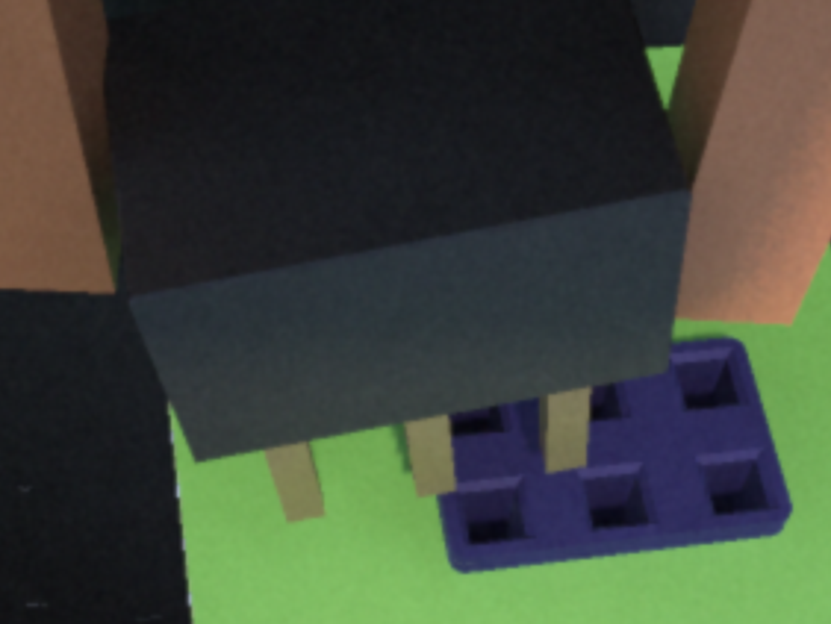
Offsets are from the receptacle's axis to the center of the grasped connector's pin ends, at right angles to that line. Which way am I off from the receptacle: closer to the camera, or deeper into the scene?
Closer to the camera.
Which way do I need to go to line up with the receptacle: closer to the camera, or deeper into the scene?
Deeper into the scene.
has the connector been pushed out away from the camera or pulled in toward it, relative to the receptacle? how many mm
pulled in toward the camera, 5.3 mm
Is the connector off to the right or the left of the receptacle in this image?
The left
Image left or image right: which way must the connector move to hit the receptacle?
Image right
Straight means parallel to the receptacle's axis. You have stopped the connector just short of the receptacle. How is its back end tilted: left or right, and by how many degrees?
Left, 7°
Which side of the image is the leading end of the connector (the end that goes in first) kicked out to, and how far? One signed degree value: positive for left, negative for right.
-7°
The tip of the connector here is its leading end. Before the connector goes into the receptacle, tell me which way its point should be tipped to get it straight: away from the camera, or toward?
Toward
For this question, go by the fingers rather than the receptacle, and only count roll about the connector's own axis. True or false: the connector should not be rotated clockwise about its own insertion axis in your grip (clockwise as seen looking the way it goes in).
False
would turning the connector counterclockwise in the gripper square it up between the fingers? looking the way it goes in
no
